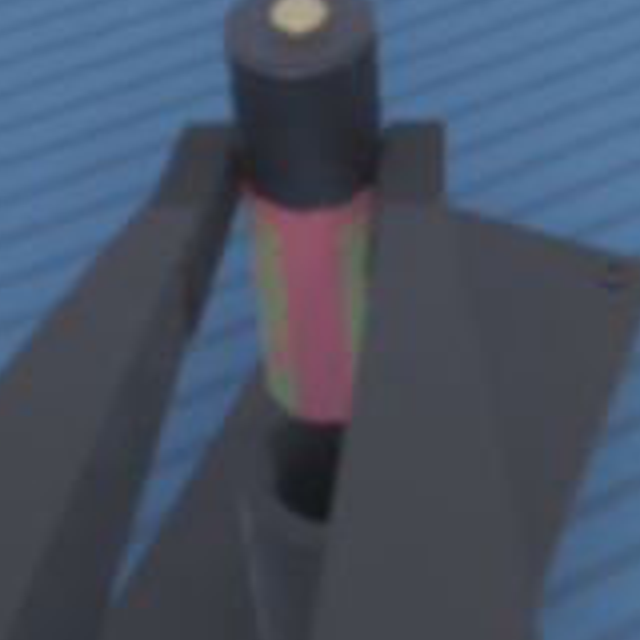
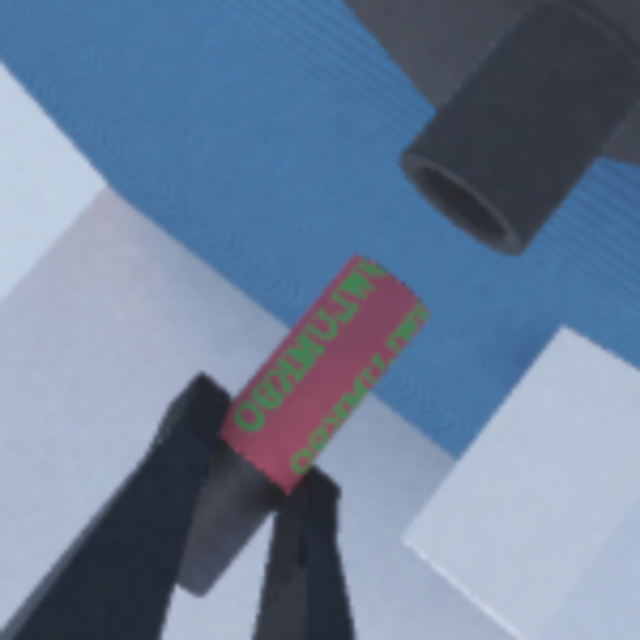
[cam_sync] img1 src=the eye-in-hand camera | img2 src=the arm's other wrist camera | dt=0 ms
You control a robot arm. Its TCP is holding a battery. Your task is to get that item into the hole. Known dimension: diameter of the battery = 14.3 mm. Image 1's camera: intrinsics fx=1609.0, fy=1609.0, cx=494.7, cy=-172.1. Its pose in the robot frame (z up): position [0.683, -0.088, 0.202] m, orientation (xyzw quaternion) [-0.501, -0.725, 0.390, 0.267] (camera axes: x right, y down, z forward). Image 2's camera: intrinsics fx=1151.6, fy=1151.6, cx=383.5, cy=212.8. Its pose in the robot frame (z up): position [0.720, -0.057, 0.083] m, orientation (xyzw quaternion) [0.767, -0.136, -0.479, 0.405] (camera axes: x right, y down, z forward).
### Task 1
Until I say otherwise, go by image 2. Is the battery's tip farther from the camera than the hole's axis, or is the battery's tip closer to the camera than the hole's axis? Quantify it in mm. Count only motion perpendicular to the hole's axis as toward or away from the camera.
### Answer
0.1 mm farther

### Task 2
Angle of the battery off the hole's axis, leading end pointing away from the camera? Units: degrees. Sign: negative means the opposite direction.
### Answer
0.0

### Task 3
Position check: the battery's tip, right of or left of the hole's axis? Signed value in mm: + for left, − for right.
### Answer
0.3

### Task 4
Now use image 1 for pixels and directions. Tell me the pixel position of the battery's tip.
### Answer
[331, 367]

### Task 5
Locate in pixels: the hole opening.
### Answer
[336, 455]

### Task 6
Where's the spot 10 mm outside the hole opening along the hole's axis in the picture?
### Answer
[331, 400]

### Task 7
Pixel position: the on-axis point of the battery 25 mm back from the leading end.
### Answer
[316, 208]

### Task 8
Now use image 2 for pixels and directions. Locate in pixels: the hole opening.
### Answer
[459, 205]

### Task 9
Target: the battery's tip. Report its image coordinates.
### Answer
[392, 284]

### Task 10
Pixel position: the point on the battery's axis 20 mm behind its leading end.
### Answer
[304, 392]

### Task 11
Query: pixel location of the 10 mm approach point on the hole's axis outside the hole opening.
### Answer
[417, 257]

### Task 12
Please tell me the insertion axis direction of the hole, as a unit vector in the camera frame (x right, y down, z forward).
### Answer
[0.62, -0.75, 0.21]

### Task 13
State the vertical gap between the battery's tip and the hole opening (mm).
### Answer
15.5

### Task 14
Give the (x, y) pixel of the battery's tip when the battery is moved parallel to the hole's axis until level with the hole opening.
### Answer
[457, 204]

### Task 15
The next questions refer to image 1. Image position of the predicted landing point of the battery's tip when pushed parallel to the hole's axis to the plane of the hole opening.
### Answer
[339, 454]

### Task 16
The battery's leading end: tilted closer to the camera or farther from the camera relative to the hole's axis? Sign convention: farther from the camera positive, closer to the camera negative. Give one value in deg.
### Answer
0.0

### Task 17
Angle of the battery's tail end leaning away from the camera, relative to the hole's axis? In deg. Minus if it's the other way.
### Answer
0.0
